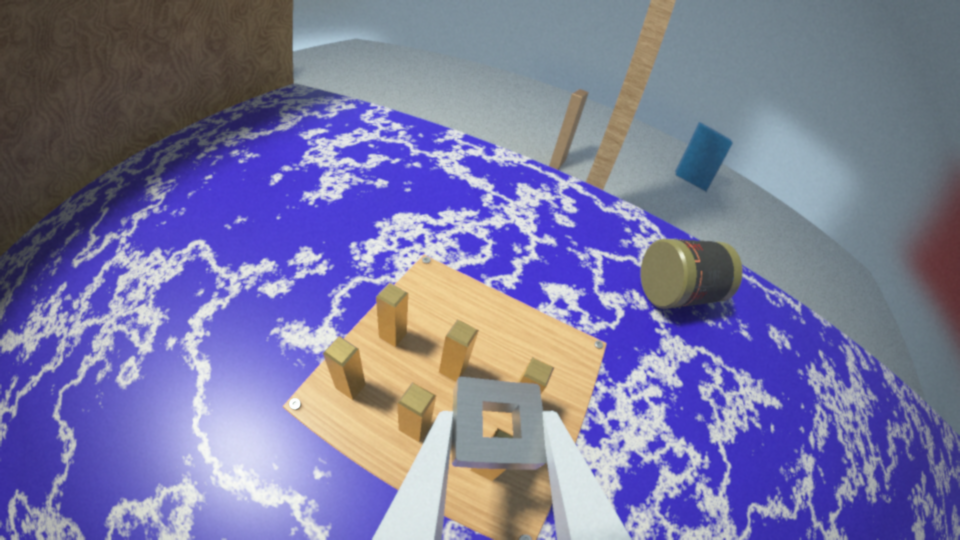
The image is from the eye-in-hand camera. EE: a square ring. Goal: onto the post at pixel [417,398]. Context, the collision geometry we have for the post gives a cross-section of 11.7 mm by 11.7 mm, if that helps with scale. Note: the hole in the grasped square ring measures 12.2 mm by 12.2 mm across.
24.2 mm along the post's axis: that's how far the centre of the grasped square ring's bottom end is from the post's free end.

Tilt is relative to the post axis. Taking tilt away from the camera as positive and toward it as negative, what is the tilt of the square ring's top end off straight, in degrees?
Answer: +3°
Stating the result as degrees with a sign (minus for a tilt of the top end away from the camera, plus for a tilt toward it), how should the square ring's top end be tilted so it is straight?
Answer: +3°
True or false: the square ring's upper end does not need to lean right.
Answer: true
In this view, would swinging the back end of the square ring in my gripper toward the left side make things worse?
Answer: No
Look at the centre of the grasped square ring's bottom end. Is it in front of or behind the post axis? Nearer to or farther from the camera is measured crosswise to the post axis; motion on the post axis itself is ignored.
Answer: in front
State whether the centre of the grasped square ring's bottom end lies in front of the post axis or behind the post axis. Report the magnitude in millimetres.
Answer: in front, 12.2 mm
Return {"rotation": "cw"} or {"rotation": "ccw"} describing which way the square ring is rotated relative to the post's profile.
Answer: {"rotation": "ccw"}
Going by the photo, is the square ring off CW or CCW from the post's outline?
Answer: It's off 27° CCW.
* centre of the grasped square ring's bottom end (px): (494, 428)
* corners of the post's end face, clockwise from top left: (413, 383), (433, 395), (421, 413), (400, 401)
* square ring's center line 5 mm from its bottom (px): (499, 423)
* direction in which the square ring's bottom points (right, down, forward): [-0.24, 0.72, 0.65]
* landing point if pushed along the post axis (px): (481, 447)
